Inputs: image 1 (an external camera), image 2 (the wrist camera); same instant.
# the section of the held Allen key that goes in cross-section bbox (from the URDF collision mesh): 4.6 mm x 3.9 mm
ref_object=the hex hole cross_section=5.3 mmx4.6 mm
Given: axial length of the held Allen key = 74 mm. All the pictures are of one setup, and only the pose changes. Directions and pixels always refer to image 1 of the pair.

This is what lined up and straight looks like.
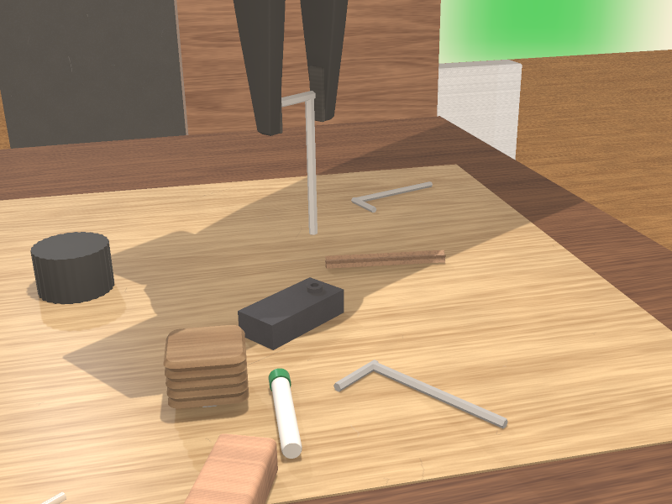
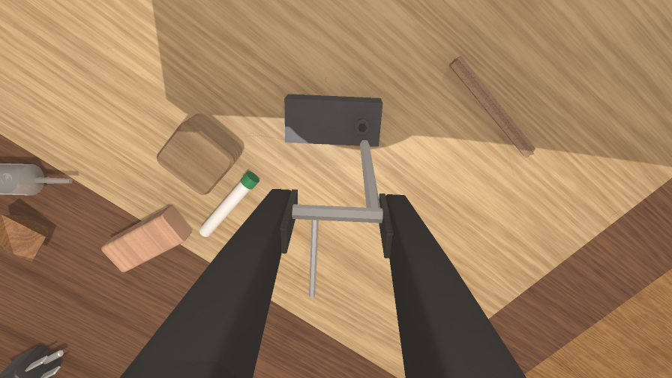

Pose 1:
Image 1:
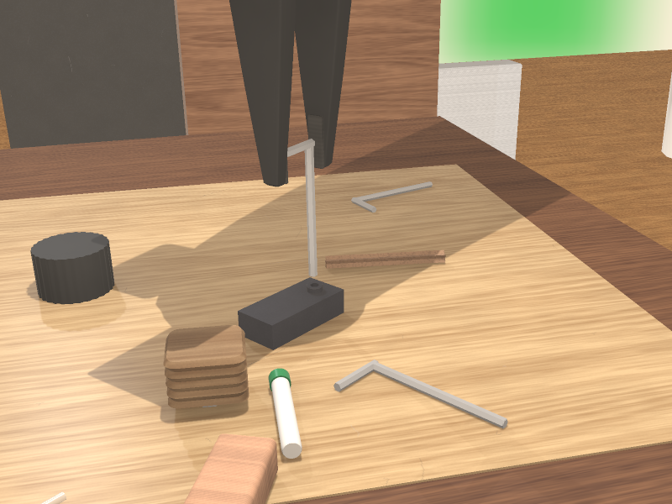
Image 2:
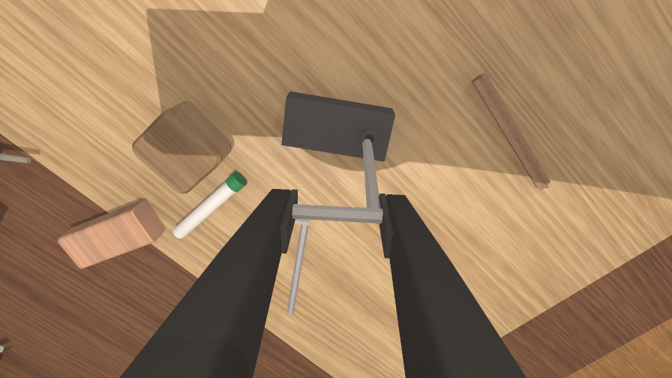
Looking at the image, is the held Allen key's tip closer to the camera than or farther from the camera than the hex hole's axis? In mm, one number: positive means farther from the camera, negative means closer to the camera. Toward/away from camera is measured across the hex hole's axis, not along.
-1
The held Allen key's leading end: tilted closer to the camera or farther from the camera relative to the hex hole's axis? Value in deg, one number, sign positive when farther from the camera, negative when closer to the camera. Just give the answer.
1
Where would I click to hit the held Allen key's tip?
(313, 275)
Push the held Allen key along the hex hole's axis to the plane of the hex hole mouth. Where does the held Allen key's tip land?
(313, 286)
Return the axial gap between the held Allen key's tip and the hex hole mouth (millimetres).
6 mm

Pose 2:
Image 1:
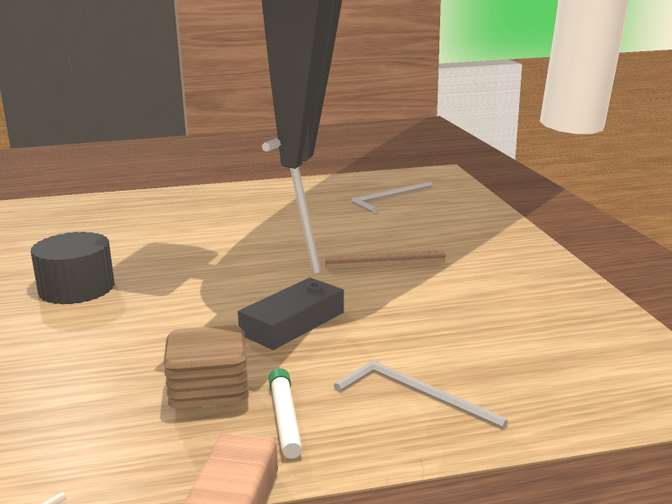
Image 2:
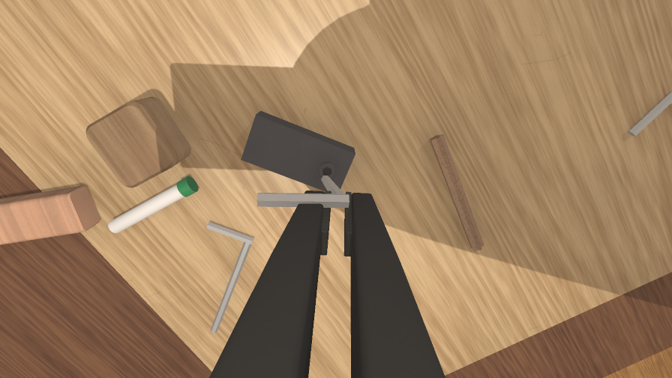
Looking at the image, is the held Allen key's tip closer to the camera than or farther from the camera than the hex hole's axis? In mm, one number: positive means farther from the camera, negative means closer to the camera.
-1
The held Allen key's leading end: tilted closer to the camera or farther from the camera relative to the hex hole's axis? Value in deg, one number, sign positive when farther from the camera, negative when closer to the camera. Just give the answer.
-10
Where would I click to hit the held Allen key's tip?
(316, 272)
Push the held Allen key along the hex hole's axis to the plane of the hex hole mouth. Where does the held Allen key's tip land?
(317, 285)
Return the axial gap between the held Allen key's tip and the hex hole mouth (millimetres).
8 mm

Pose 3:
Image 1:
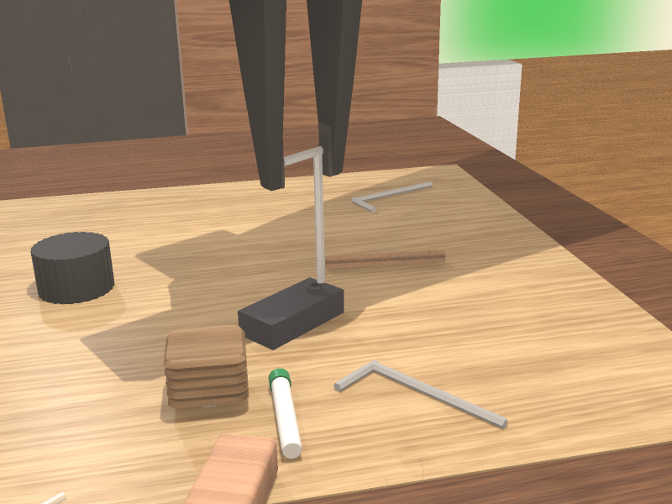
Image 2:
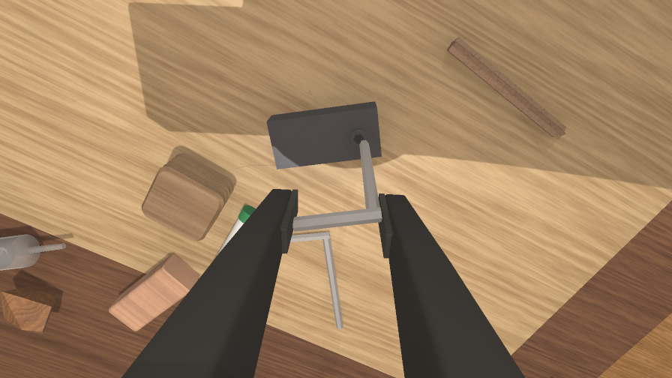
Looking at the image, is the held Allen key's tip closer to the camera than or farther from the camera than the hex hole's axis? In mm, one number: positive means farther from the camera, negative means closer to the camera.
0
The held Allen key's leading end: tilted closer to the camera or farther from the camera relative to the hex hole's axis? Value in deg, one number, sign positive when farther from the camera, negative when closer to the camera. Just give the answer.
0
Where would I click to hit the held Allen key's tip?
(320, 282)
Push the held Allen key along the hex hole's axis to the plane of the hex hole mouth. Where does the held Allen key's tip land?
(320, 284)
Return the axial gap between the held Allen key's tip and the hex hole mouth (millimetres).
2 mm

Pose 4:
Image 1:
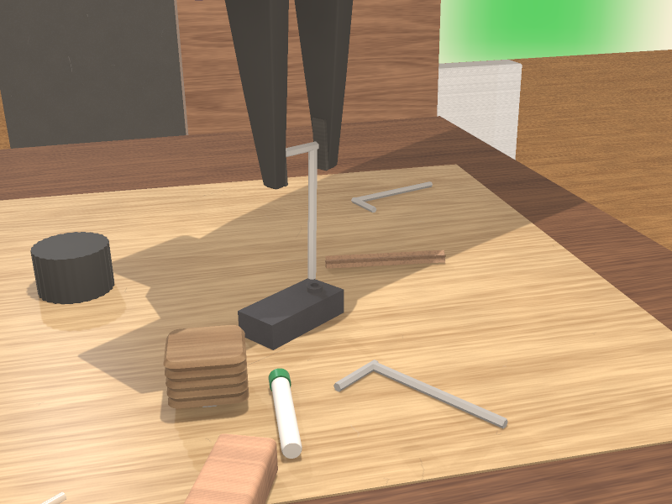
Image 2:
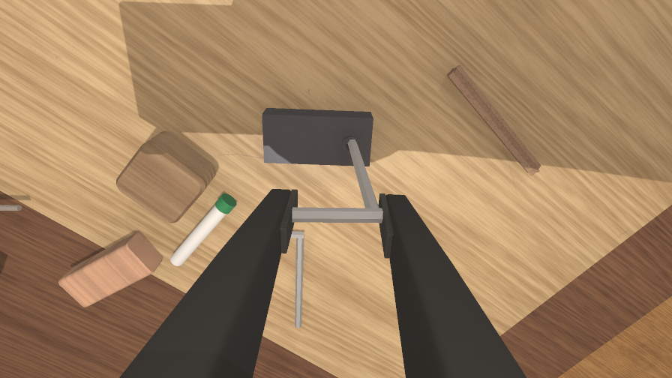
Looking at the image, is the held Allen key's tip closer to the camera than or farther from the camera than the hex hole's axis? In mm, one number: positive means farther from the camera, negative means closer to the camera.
2
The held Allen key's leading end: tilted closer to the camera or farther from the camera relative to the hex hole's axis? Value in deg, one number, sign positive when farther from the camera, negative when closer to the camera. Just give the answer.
-2
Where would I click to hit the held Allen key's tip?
(311, 278)
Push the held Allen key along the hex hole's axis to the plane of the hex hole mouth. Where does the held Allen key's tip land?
(312, 283)
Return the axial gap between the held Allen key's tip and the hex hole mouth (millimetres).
3 mm
